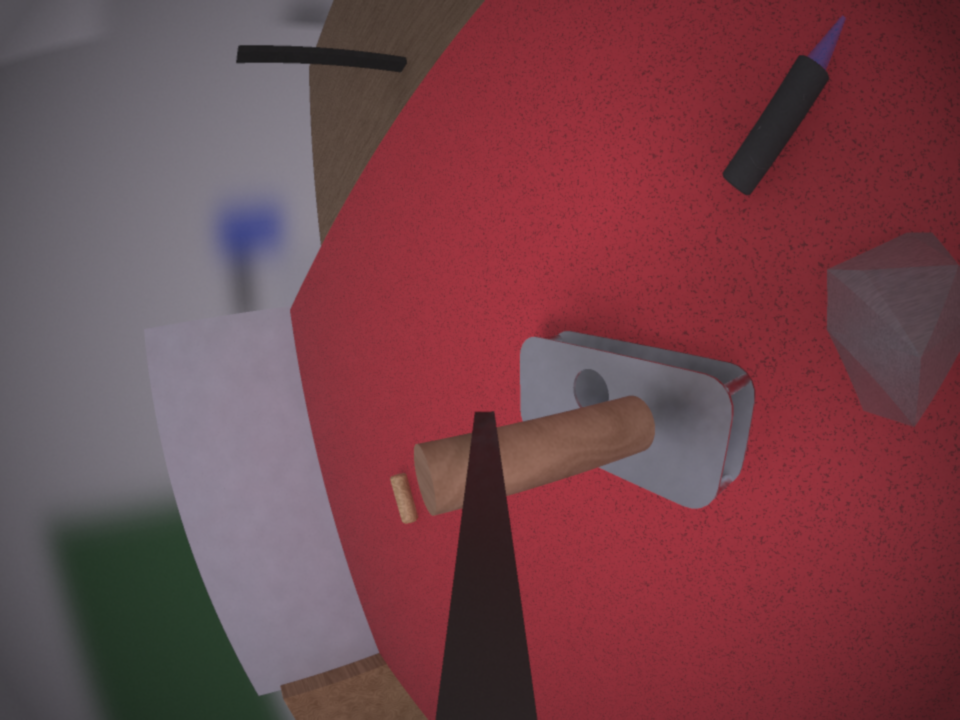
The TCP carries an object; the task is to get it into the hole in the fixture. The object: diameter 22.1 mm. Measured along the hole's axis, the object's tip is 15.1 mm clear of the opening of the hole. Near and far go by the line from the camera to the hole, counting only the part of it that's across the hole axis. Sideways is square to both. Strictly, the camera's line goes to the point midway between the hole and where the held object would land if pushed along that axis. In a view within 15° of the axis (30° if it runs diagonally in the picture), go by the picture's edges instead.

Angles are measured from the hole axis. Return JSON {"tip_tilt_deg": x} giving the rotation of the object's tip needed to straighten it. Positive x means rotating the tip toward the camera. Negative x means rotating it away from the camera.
{"tip_tilt_deg": -9.4}
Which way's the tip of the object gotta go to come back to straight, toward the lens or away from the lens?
Away
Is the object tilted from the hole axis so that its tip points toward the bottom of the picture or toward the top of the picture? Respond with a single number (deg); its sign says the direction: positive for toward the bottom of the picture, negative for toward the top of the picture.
4.8
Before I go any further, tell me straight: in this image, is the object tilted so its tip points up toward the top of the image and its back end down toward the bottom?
No
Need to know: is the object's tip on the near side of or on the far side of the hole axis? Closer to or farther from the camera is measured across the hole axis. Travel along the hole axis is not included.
Near side
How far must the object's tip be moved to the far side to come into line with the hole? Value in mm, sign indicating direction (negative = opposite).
31
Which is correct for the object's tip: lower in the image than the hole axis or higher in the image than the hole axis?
Lower
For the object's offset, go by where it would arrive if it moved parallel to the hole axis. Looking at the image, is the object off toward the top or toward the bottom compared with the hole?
It's off toward the bottom of the image.
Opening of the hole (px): (590, 392)
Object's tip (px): (634, 423)
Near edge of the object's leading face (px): (653, 417)
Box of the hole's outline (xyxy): [573, 368, 608, 415]
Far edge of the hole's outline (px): (575, 399)
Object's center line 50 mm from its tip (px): (520, 456)
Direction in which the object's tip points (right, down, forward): [0.92, -0.14, 0.37]
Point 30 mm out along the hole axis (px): (542, 407)
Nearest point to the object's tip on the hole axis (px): (567, 399)
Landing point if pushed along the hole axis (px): (656, 413)
